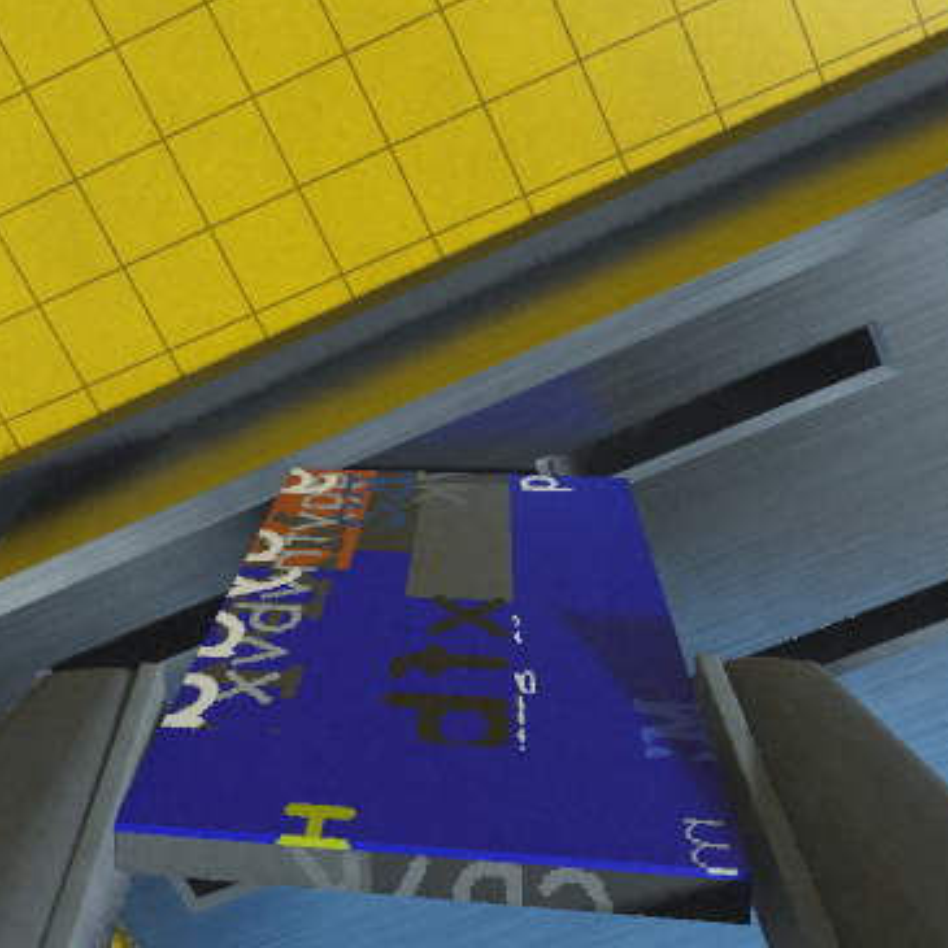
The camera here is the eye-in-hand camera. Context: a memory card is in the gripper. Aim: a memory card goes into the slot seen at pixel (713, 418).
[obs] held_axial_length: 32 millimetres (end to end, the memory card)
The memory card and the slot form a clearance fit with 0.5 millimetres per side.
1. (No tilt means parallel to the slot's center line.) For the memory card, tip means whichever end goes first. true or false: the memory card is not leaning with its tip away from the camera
false
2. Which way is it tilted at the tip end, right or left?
right
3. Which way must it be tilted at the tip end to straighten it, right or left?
left
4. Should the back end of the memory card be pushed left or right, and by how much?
Right, 2°
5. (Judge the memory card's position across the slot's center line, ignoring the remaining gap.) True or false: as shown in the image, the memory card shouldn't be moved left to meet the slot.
True
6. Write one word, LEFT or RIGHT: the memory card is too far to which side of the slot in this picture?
LEFT
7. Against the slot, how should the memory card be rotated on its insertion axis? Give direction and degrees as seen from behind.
Anticlockwise 24°
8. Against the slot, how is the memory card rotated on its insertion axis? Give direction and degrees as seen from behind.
Clockwise 24°
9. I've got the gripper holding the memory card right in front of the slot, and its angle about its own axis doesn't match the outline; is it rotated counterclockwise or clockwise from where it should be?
It's rotated 24° clockwise from where it should be.
